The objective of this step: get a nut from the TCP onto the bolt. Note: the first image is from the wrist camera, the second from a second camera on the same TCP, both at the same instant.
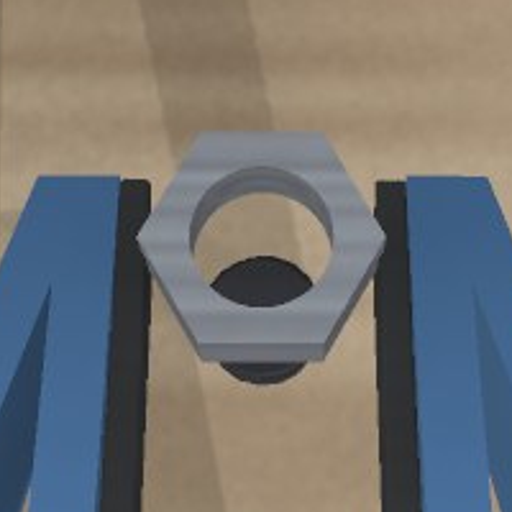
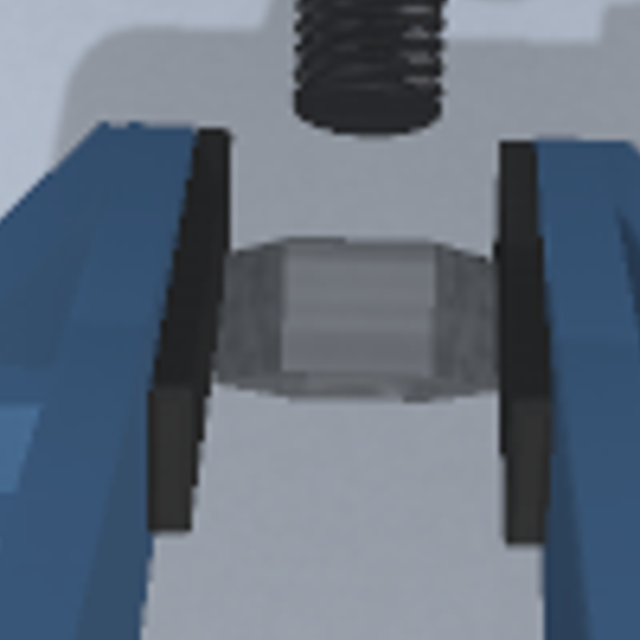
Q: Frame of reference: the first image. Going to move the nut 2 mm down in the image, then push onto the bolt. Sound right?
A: Not yet. Swing the nut's back end 9° down in the image, pivoting on its leading end. Then make that move, and push it straight on.
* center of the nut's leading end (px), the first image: (262, 260)
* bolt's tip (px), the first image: (262, 316)
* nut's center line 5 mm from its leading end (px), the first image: (261, 237)
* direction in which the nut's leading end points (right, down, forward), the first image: [0.00, 0.25, 0.97]
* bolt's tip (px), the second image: (367, 113)
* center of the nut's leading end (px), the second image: (360, 256)
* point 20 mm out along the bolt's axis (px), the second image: (346, 630)
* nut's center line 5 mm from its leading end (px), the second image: (357, 385)
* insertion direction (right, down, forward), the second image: [0.03, -0.94, 0.33]
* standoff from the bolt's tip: 5 mm
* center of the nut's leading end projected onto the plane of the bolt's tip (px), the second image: (365, 133)
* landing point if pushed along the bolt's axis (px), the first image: (263, 267)
